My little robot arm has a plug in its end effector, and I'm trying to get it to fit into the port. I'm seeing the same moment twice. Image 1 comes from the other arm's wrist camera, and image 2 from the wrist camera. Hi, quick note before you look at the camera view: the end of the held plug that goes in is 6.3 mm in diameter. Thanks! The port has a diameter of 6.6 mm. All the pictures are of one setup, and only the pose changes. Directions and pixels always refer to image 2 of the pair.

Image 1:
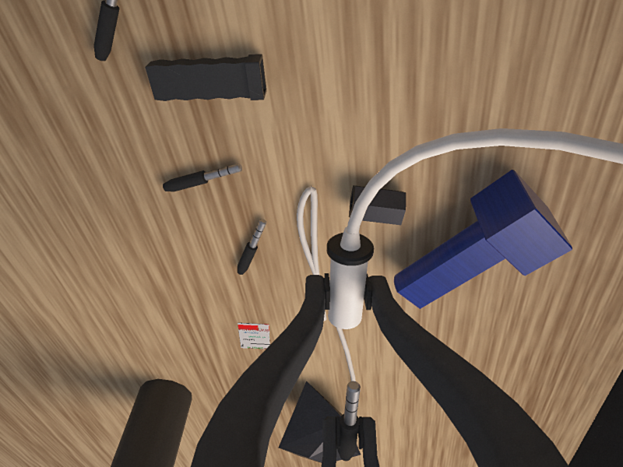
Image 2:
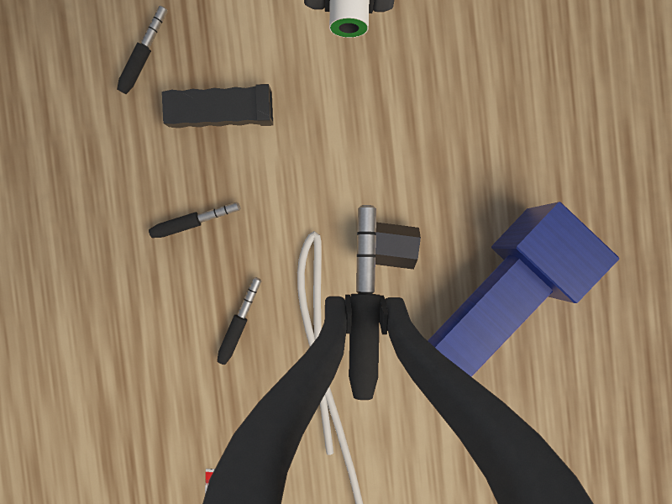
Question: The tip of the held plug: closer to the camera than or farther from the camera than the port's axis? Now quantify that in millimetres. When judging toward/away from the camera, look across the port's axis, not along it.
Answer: farther, 9 mm

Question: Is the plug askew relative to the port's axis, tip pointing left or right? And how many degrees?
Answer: right, 0.2 degrees

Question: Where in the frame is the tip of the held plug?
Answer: (367, 205)

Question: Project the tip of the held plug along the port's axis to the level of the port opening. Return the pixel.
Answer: (370, 42)

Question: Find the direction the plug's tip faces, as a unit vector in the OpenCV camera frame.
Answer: [0.02, -1.00, 0.03]

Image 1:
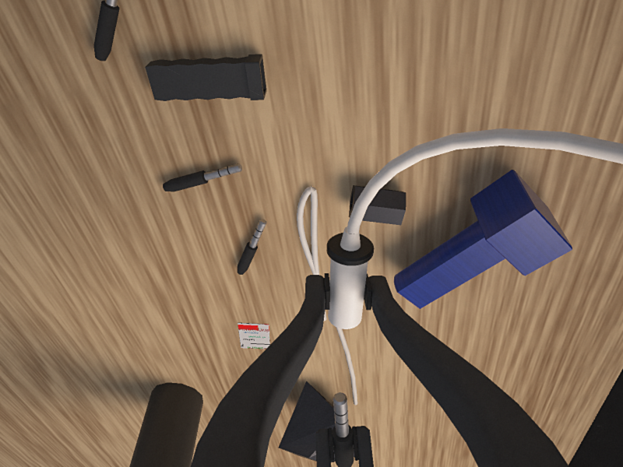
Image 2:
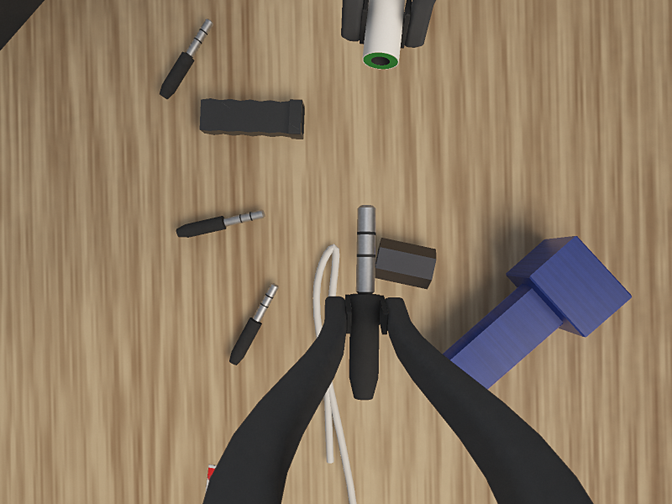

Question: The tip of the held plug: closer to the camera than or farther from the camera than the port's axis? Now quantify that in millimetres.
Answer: closer, 1 mm

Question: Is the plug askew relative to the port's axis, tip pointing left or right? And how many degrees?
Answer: left, 5.1 degrees

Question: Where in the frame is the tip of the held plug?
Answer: (366, 205)

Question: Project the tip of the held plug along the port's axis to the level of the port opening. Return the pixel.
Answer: (382, 59)

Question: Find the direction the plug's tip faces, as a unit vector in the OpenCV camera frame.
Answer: [0.02, -1.00, 0.03]

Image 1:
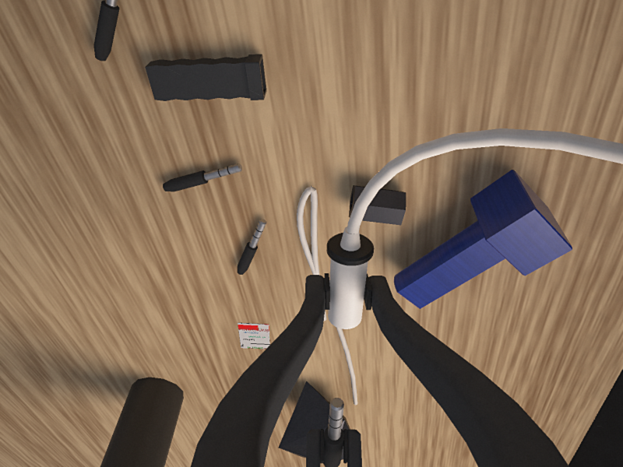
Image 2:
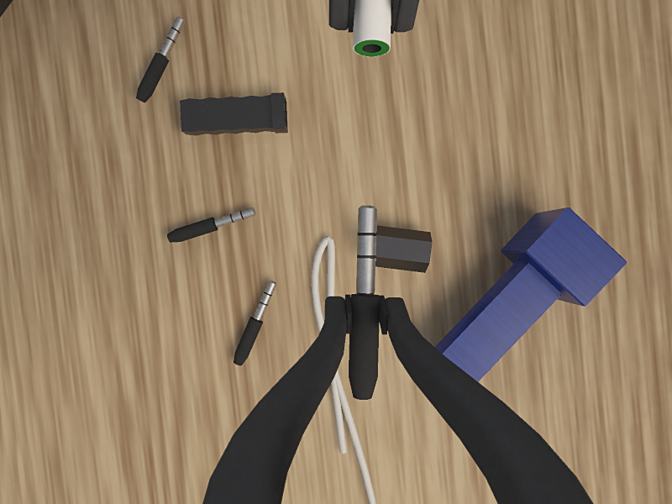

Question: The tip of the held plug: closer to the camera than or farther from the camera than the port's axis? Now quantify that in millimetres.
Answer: closer, 2 mm

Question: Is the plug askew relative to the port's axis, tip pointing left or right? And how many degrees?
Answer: right, 0.5 degrees

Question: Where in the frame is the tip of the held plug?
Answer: (367, 205)

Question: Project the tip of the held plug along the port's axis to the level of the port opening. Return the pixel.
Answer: (370, 46)

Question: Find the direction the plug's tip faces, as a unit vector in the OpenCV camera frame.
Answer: [0.03, -1.00, -0.03]

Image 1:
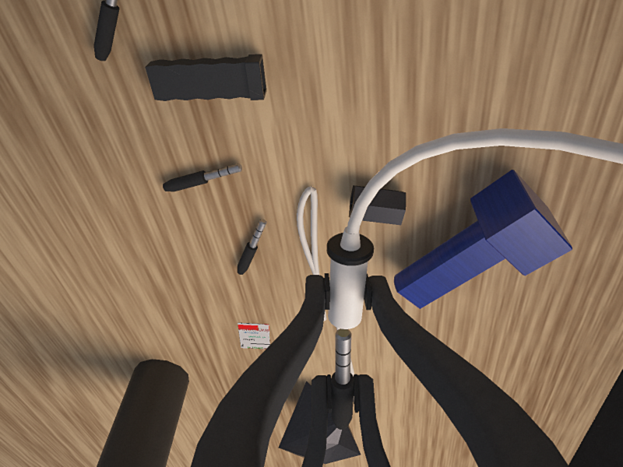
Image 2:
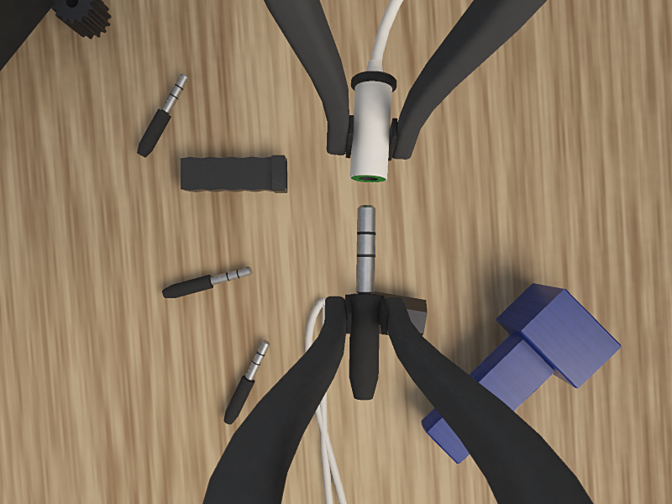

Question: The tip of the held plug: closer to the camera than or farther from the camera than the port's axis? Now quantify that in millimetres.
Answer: 0 mm

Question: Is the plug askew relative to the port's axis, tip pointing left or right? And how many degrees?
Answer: left, 2.3 degrees

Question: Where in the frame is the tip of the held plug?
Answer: (366, 205)

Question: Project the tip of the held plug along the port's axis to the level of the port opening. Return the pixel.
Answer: (368, 178)

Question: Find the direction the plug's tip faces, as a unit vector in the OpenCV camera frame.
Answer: [0.02, -1.00, 0.03]

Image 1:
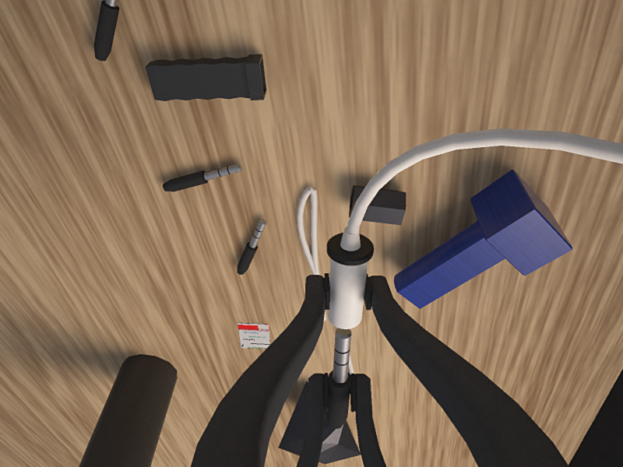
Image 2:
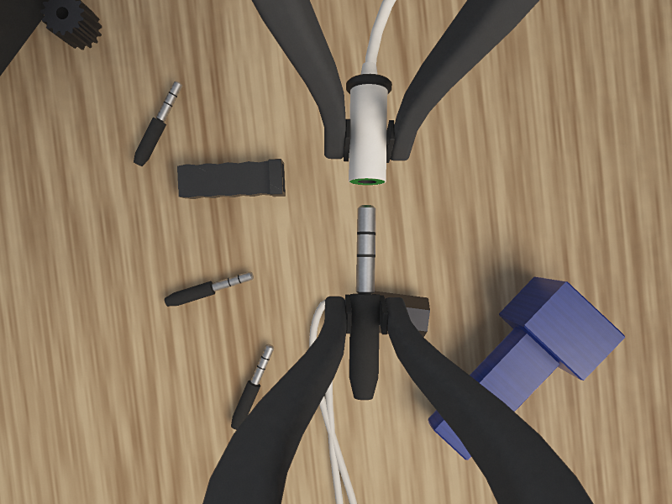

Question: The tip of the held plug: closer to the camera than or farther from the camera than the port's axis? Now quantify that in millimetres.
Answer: 0 mm

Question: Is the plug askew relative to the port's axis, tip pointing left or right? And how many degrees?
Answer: 0.0 degrees

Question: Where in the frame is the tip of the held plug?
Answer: (366, 205)

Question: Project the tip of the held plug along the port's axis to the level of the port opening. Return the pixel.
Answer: (367, 181)

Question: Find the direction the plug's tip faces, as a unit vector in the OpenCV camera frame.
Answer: [0.02, -1.00, 0.03]

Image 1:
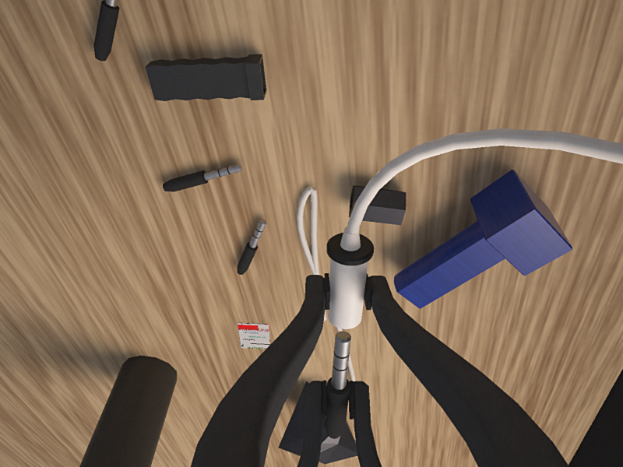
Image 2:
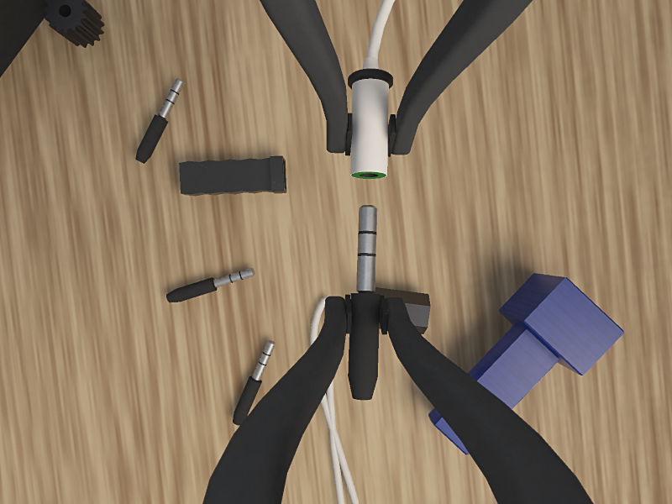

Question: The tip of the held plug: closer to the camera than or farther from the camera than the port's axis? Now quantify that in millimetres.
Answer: 0 mm

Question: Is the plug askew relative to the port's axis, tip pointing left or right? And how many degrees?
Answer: right, 0.8 degrees

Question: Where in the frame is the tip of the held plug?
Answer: (368, 206)

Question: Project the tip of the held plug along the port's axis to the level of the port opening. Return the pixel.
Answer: (368, 175)

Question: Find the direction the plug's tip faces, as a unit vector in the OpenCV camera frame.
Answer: [0.04, -1.00, 0.08]
